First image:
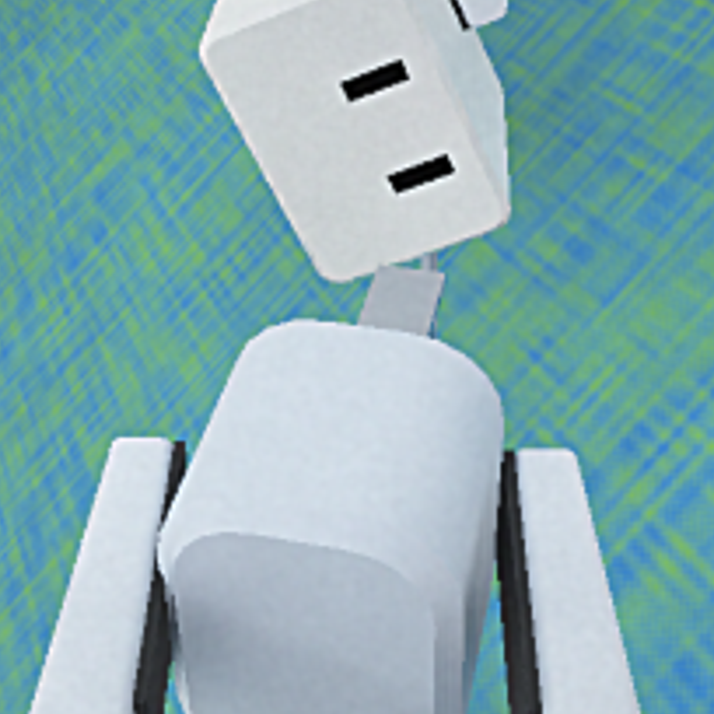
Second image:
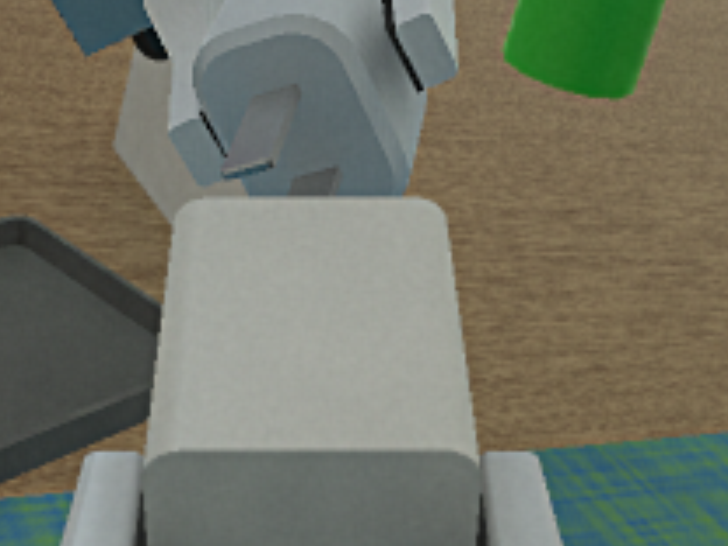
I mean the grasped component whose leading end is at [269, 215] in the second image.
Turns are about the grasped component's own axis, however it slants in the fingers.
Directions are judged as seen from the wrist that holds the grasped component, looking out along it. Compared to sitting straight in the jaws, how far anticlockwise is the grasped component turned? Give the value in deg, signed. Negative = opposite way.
3
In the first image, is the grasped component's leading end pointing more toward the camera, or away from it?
away
